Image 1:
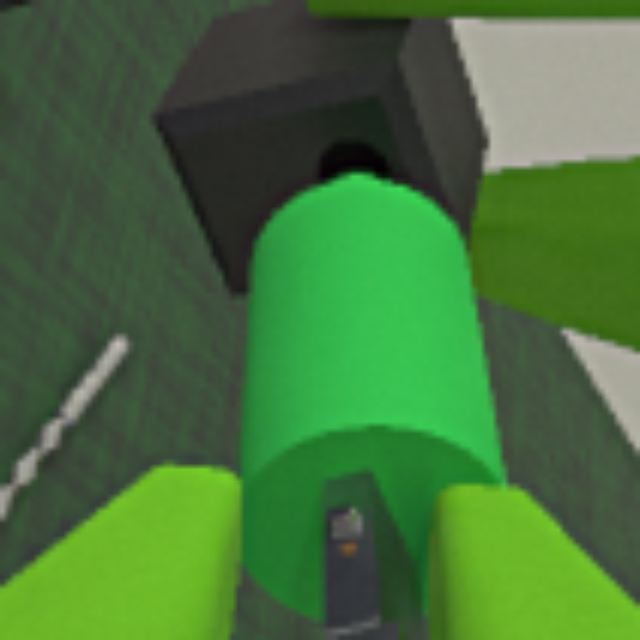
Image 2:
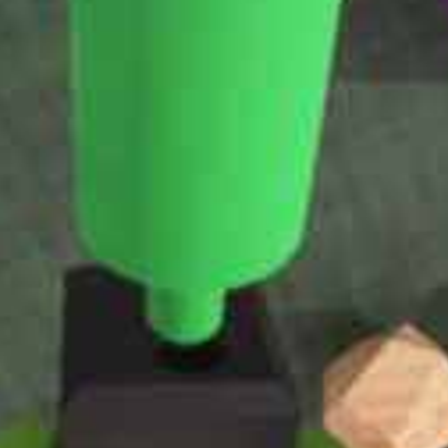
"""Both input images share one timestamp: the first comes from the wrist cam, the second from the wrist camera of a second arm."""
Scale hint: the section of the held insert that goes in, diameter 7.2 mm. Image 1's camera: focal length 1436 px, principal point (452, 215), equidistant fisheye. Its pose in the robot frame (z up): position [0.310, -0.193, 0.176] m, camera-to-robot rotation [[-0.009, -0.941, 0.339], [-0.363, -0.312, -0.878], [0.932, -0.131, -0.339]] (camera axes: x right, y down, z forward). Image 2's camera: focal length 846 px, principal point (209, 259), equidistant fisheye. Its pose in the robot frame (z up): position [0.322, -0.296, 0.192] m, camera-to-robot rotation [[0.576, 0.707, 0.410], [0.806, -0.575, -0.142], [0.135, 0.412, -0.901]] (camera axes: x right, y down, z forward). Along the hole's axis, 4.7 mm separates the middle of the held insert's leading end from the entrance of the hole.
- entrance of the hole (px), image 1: (353, 173)
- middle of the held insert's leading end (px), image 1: (356, 204)
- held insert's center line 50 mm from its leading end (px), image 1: (374, 556)
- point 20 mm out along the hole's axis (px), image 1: (314, 284)
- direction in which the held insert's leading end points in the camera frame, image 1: [-0.08, -0.50, 0.86]
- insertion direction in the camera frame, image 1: [0.12, -0.52, 0.84]
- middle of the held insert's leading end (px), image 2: (183, 317)
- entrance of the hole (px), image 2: (191, 350)
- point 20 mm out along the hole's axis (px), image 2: (203, 170)
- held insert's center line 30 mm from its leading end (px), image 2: (201, 38)
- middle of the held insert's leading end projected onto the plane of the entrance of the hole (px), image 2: (181, 355)
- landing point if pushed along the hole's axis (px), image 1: (364, 180)
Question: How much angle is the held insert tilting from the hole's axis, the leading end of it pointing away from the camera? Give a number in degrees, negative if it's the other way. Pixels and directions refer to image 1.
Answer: 5
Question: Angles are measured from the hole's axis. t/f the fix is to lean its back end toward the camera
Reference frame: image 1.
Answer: false
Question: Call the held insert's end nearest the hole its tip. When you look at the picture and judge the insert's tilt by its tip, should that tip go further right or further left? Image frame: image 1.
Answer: The tip should go further right.
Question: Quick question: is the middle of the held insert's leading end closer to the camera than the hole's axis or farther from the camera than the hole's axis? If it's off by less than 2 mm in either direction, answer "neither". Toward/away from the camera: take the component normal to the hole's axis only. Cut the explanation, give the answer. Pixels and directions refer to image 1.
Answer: neither
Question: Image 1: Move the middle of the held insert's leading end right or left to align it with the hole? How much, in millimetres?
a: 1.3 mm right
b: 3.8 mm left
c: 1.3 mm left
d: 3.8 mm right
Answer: c
